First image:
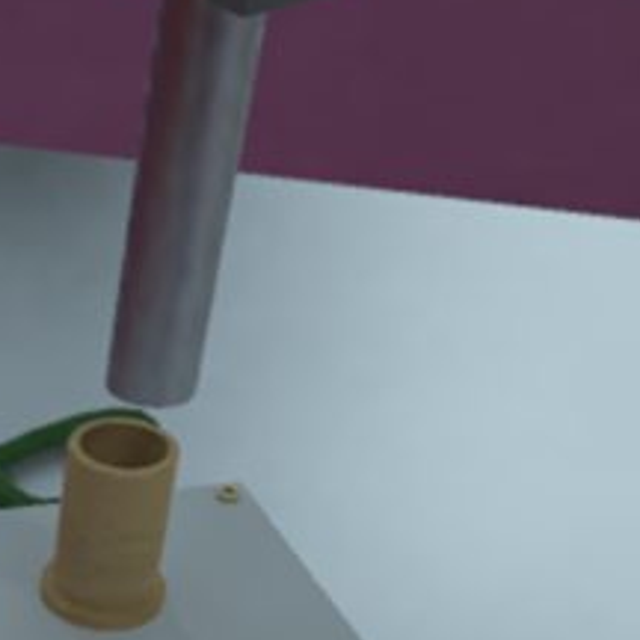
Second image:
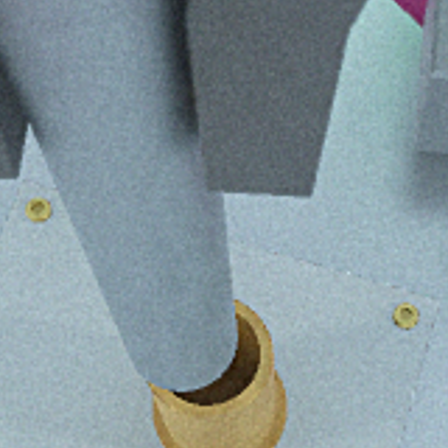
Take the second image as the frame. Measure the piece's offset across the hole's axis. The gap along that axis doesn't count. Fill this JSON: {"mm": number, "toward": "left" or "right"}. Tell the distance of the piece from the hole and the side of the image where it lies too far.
{"mm": 3, "toward": "left"}

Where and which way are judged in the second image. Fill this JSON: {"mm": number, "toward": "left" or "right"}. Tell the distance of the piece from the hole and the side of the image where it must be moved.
{"mm": 3, "toward": "right"}

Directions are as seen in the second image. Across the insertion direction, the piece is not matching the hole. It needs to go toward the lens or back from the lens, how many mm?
Back from the lens, 1 mm.

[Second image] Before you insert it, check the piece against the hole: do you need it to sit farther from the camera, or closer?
Farther

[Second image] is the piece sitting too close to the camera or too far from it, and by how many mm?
too close to the camera, 1 mm
